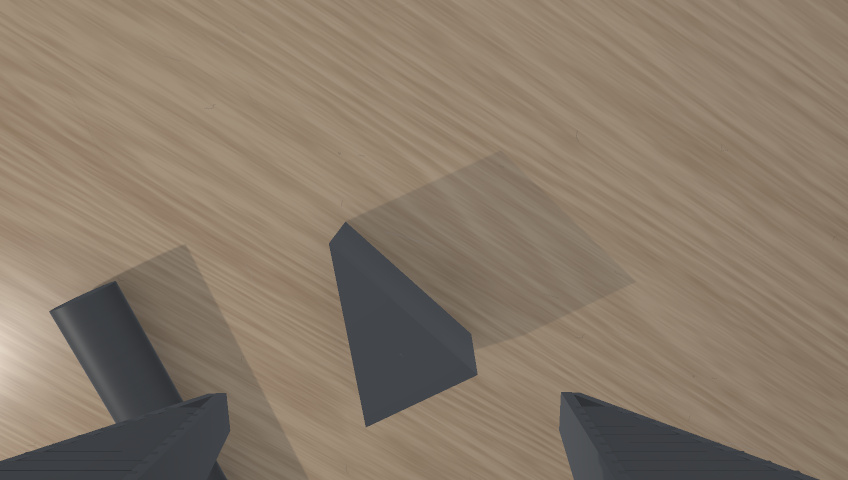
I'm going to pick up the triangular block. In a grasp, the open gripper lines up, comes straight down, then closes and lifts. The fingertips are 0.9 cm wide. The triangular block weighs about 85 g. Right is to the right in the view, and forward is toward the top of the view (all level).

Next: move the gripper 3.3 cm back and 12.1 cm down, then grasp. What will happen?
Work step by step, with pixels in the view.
Open fingertips: [330, 335] and [498, 334]
Their height above the table: 2.8 cm
Way in: clear.
The fingers overlap it by 1.6 cm from their tips.
Width at the pads: 4.9 cm
Once gripped, the pads press on it about 20° from head-on.
Weight: about 85 g
Center of mass: [395, 330], 0.5 cm horizontally from the middle of where it's gripped
The pads can hold that.
Answer: It's held firmly, and lifts cleanly.
